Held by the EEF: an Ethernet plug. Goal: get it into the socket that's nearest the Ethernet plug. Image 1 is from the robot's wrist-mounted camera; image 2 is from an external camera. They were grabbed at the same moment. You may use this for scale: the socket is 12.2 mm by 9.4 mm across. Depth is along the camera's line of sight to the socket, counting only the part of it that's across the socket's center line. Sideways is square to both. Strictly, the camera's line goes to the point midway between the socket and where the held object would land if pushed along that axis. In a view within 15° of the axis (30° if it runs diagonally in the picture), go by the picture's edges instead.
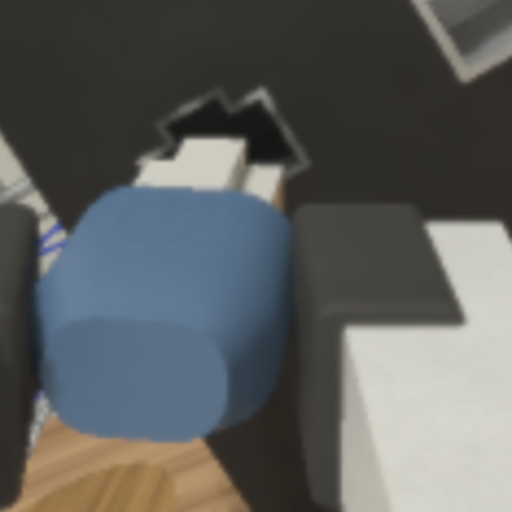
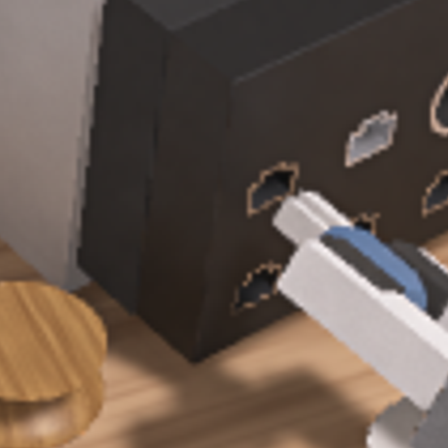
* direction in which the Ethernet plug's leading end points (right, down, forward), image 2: [-0.58, -0.49, 0.65]

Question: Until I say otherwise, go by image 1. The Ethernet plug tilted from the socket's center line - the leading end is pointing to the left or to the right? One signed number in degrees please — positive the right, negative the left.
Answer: 7

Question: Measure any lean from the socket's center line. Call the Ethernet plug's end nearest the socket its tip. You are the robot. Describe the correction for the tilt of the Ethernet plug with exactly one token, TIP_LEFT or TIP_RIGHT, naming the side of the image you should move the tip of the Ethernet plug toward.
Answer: TIP_LEFT
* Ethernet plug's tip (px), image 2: [296, 213]
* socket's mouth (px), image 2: [271, 189]

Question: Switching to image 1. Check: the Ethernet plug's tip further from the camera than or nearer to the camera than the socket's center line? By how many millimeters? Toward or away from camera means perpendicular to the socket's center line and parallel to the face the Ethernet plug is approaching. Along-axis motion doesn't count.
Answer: 0 mm

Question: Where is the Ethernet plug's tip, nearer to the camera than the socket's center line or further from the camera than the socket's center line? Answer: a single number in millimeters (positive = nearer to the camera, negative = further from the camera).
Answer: 0
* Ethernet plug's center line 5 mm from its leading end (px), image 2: [310, 225]
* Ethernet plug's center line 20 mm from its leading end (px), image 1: [178, 281]
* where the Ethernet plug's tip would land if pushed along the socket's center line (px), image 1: [217, 167]
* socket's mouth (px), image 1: [224, 162]
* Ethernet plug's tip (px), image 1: [215, 199]

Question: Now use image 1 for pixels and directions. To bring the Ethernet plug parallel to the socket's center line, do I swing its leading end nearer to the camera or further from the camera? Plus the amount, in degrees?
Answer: 1 deg nearer
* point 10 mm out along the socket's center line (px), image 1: [223, 198]

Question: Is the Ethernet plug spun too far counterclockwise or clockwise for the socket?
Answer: Clockwise

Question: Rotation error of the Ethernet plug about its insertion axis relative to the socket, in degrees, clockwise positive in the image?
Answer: +32
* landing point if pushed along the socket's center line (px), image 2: [269, 190]
